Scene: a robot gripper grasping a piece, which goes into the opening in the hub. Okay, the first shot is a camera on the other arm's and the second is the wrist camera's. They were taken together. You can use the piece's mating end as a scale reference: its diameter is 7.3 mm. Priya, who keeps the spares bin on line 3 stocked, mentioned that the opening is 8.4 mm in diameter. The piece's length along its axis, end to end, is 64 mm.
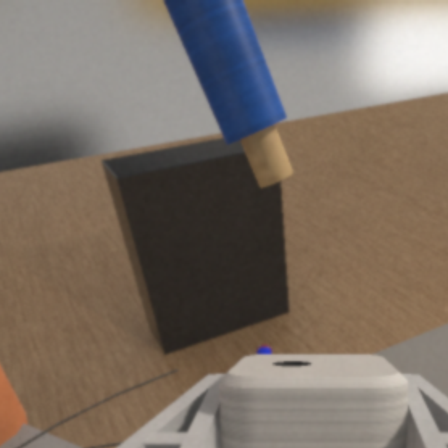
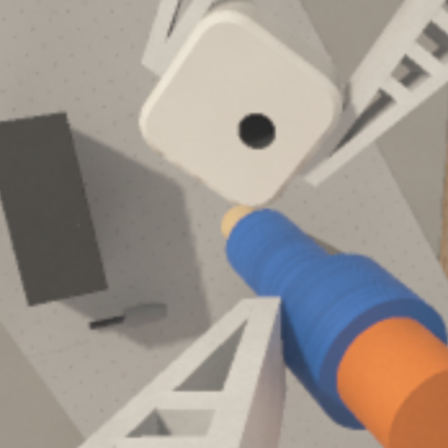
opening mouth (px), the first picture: (292, 363)
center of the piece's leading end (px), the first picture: (276, 180)
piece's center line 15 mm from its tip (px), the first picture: (244, 101)
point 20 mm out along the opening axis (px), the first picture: (291, 266)
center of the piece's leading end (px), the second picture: (240, 223)
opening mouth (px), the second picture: (256, 131)
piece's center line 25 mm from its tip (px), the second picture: (300, 282)
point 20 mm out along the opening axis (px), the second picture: (245, 167)
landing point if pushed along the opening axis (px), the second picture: (261, 147)
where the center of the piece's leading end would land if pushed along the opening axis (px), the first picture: (278, 362)
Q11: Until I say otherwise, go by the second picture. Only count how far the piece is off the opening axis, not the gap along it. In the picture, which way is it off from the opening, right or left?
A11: right
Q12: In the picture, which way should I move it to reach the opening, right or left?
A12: left
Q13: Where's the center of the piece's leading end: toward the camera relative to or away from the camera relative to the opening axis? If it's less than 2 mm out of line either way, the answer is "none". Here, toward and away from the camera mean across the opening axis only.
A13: away
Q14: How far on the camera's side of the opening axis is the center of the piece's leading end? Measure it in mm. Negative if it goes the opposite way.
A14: -3
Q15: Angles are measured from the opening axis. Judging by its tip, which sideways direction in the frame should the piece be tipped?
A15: Right
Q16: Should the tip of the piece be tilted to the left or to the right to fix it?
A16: The tip should be tilted to the right.
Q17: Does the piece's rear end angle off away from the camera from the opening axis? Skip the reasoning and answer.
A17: no
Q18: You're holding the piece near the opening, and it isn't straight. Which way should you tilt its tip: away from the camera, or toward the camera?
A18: toward
